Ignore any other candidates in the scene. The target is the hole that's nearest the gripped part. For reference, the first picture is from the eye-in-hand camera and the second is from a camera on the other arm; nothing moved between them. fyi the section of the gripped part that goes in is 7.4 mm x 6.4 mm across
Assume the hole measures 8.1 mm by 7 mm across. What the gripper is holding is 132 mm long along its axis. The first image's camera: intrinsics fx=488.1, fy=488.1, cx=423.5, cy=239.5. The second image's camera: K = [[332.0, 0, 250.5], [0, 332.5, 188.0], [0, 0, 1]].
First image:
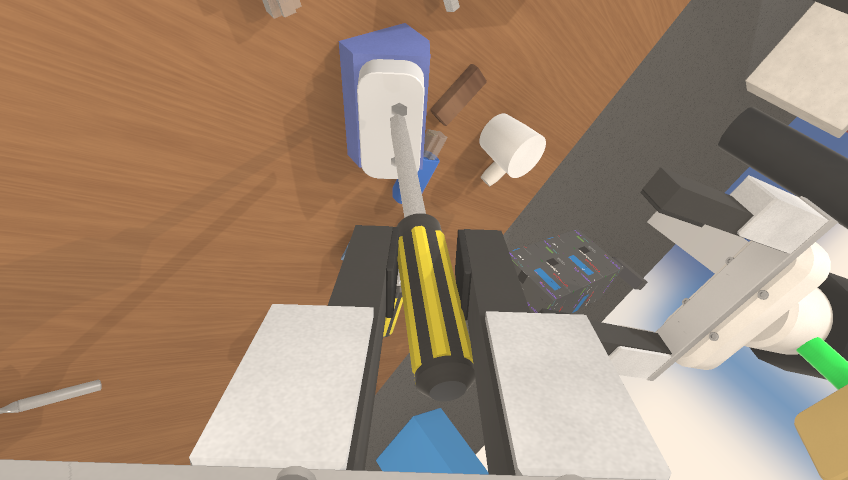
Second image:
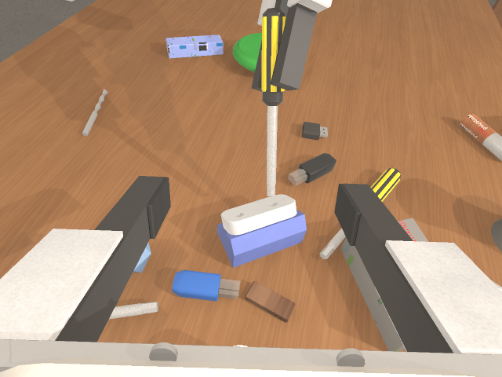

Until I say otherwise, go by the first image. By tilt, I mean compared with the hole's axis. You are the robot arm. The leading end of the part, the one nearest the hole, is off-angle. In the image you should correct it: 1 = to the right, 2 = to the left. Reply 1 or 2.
1
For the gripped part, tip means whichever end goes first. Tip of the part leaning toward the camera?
No
